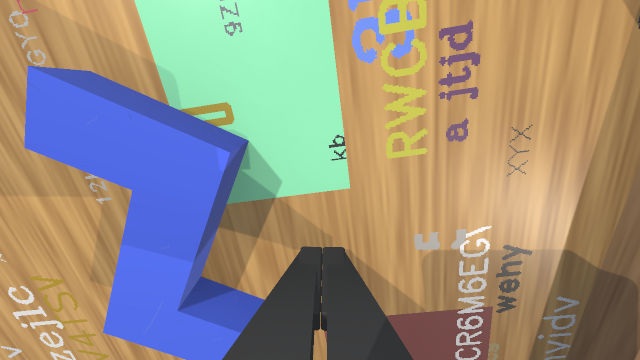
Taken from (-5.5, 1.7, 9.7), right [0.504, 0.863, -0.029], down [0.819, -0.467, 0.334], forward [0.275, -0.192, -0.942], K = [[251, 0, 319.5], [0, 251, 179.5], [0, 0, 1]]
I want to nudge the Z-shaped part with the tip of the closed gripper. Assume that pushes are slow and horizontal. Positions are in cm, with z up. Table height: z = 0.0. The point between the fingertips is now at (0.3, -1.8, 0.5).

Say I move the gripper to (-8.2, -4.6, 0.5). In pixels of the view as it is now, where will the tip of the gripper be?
(142, 114)

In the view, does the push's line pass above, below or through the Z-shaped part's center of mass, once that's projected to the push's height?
Above it

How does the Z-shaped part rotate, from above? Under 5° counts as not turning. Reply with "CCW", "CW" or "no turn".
CCW
